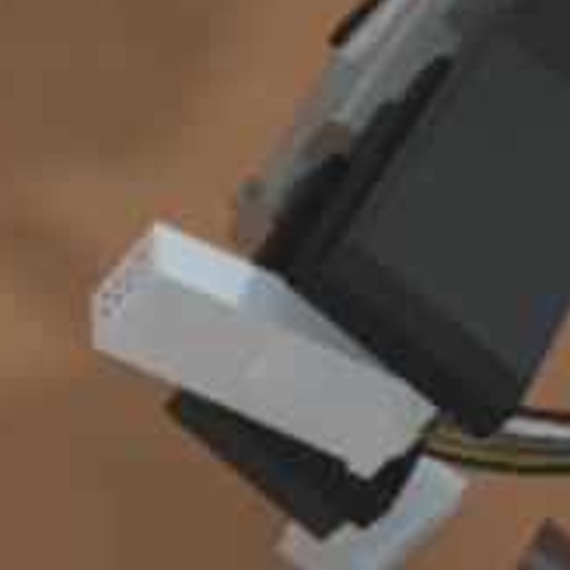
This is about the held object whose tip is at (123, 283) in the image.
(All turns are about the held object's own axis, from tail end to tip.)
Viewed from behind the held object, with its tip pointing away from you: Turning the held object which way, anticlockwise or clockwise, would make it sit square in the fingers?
Anticlockwise

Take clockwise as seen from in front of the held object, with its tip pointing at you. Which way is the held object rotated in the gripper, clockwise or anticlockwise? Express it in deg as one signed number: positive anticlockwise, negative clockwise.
7
